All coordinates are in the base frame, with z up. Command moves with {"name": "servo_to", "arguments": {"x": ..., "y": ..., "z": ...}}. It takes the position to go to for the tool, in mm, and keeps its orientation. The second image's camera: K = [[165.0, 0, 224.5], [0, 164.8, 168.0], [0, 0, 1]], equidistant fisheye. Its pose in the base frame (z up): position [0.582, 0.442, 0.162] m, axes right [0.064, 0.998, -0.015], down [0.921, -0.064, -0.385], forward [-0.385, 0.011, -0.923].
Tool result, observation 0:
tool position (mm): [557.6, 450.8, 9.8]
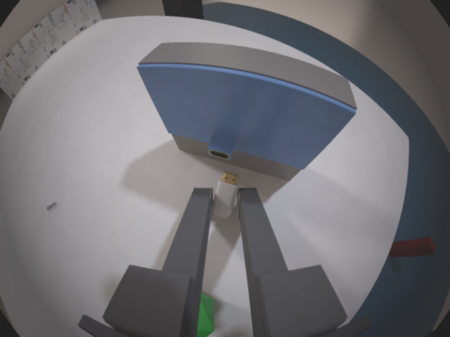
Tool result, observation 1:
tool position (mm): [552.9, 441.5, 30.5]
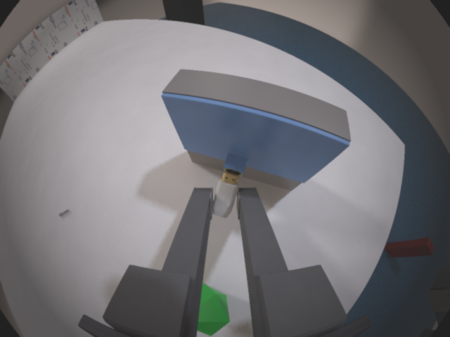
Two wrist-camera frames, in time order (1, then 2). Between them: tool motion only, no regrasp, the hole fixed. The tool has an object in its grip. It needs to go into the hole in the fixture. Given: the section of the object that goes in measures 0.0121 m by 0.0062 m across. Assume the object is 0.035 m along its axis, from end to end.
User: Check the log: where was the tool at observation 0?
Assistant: [557.6, 450.8, 9.8]
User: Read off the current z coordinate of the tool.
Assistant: 30.5
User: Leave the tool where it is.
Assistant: {"name": "servo_to", "arguments": {"x": 552.9, "y": 441.5, "z": 30.5}}
